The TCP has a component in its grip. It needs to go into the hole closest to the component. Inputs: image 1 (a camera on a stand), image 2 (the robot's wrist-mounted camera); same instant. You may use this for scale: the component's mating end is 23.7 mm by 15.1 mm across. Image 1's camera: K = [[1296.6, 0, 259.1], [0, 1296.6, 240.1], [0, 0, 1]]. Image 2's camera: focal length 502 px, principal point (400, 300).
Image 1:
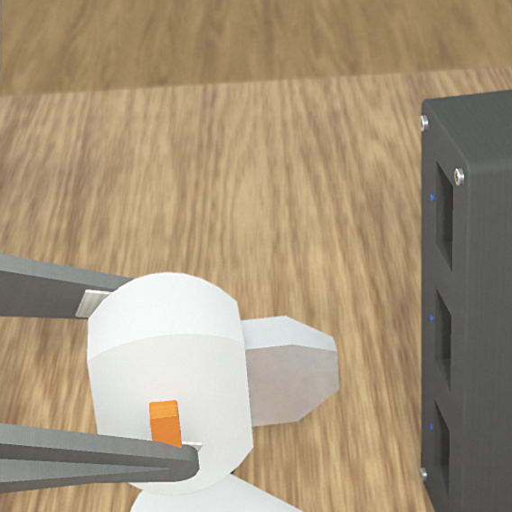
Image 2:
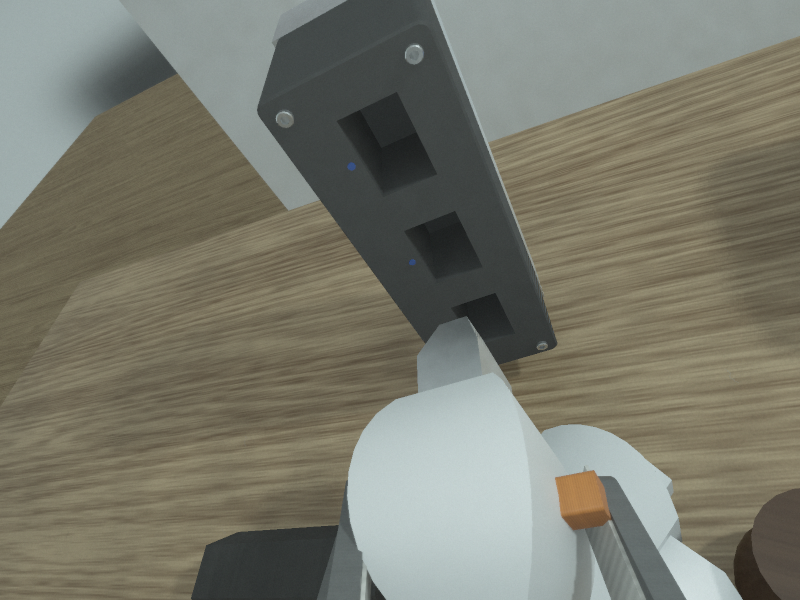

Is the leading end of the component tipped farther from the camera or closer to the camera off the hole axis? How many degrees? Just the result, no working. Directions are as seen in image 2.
1° closer
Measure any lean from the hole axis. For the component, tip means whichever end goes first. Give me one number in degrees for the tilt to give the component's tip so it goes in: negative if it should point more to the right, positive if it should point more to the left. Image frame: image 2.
+2°
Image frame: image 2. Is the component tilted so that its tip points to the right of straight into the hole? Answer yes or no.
yes
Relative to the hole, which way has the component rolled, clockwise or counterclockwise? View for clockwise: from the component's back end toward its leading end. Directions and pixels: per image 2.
Counterclockwise
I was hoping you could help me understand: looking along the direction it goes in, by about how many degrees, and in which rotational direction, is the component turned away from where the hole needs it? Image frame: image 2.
3° counterclockwise
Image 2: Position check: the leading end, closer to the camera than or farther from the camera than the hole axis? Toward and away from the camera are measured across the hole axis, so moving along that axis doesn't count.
Farther
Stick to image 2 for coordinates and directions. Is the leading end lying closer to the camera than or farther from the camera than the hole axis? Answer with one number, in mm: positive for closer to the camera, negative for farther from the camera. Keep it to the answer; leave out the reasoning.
-3.0
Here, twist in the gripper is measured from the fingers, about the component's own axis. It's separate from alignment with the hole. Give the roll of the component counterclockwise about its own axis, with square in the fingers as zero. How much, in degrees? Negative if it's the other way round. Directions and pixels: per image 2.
+27
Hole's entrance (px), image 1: (442, 338)
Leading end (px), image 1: (336, 363)
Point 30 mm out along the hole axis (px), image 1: (333, 353)
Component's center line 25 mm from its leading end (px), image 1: (243, 373)
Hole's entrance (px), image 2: (444, 249)
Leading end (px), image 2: (461, 332)
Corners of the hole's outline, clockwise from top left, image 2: (403, 231), (455, 210), (482, 267), (435, 283)
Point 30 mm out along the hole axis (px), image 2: (457, 328)
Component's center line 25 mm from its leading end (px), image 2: (471, 420)
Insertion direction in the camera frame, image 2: [-0.04, -0.74, 0.67]
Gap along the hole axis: 29.3 mm
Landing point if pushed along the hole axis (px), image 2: (449, 256)
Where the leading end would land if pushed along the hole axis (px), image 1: (442, 348)
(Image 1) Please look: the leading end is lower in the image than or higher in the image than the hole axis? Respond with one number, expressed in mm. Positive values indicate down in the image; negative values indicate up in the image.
+2.7
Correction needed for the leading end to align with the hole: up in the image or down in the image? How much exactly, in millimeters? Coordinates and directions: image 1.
2.7 mm up
